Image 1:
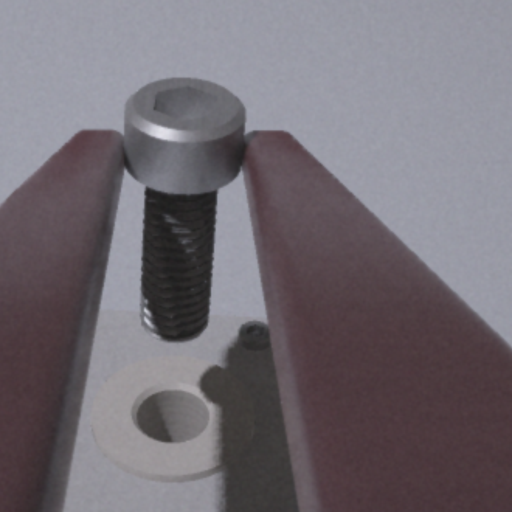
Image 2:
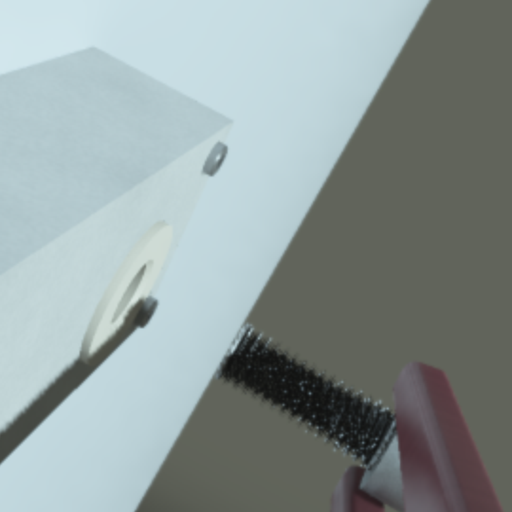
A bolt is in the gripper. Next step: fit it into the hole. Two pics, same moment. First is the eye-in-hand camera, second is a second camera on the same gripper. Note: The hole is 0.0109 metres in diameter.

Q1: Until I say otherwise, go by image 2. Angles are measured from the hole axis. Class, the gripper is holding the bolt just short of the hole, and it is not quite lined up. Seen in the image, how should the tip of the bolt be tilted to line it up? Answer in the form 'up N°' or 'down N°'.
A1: down 2°
